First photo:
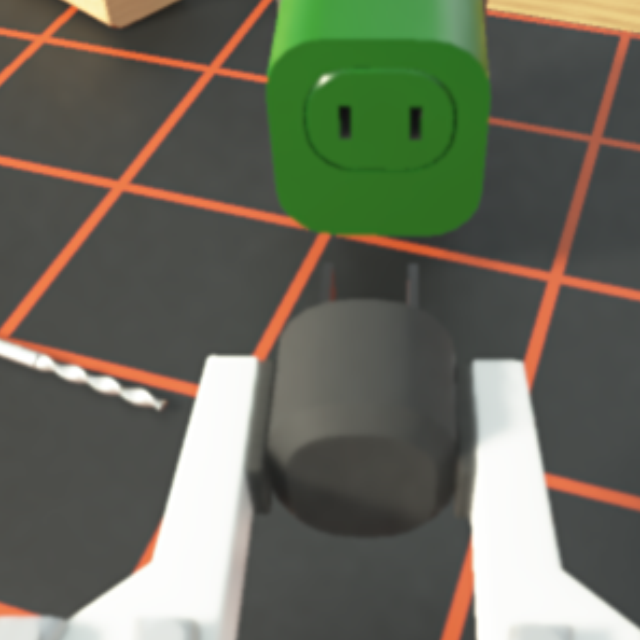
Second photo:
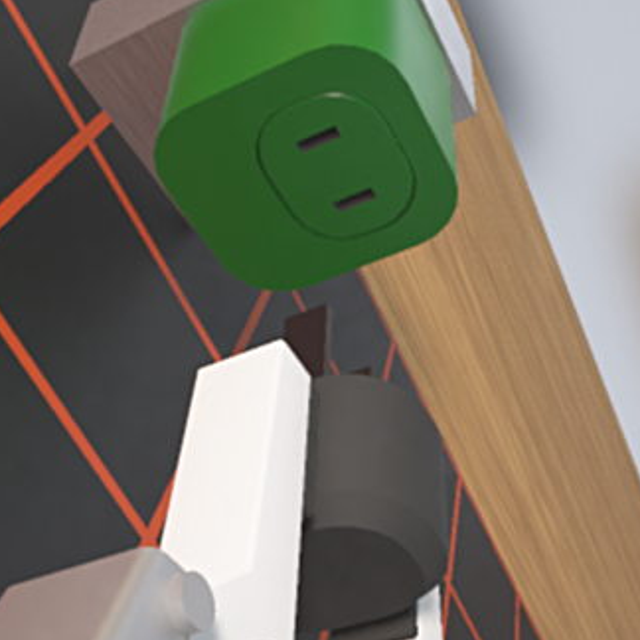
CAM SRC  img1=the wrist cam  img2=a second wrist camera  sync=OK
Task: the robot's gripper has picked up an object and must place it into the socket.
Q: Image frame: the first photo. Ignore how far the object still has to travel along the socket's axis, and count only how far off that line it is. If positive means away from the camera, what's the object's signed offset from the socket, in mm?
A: -1 mm
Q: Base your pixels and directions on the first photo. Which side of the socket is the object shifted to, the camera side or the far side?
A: The camera side, 1 mm.
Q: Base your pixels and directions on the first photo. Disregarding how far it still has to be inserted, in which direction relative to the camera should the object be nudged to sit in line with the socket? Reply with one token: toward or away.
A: away
